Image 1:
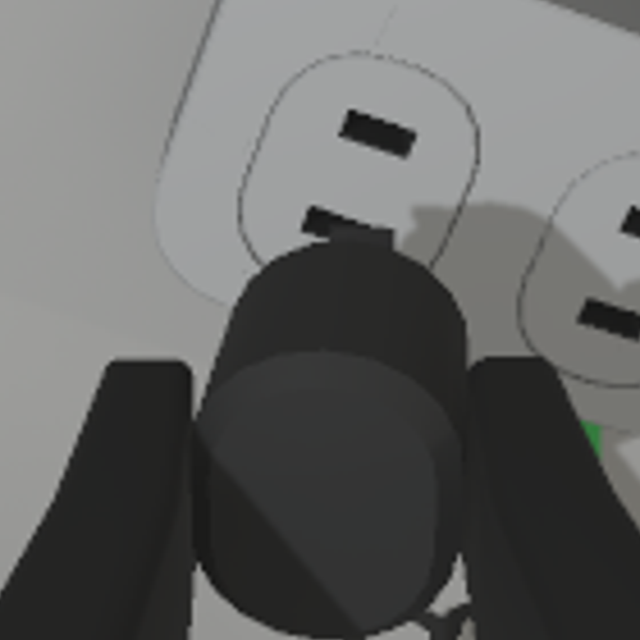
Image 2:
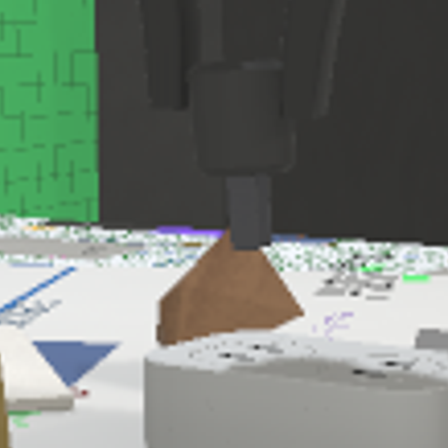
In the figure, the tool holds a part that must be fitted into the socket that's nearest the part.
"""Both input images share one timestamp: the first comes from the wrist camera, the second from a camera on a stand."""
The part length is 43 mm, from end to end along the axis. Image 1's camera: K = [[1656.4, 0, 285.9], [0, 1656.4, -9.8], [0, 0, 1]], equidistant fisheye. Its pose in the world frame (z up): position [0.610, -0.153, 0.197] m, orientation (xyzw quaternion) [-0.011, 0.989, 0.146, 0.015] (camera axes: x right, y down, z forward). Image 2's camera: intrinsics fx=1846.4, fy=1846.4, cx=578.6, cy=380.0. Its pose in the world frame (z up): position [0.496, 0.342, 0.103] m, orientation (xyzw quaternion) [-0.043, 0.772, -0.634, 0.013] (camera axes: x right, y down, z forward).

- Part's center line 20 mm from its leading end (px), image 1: (346, 382)
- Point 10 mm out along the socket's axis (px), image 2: (252, 310)
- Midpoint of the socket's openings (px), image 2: (252, 352)
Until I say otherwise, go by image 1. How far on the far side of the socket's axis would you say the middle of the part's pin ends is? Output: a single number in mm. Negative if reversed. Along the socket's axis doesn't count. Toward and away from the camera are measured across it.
+1.1
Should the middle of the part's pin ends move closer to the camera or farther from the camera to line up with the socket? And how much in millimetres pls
1.1 mm closer
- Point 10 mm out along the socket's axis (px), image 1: (359, 218)
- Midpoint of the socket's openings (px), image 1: (358, 182)
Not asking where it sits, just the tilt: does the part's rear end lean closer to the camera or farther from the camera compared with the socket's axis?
Closer
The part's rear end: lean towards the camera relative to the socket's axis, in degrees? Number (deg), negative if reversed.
+2
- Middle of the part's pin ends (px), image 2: (252, 248)
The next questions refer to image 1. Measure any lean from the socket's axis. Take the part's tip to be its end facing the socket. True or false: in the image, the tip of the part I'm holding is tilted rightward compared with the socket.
True
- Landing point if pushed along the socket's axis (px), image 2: (252, 353)
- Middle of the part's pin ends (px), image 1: (362, 289)
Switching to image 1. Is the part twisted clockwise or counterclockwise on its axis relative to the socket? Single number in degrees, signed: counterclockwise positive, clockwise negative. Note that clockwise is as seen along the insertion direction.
+20
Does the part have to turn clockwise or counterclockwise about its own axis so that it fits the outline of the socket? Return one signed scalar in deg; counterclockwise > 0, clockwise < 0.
-20
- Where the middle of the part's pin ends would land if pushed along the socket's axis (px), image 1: (360, 190)
